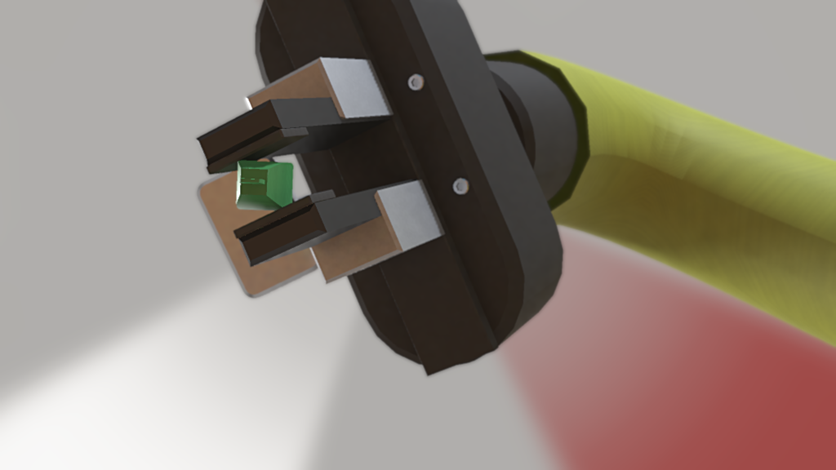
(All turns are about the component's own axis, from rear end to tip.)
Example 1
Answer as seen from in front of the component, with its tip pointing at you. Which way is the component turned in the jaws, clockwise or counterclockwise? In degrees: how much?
clockwise, 26°
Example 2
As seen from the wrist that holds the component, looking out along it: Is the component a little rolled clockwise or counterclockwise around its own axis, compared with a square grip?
counterclockwise
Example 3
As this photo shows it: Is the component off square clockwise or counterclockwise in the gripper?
clockwise
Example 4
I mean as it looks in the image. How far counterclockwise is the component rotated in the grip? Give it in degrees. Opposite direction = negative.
-26
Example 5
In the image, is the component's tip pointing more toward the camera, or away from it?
toward
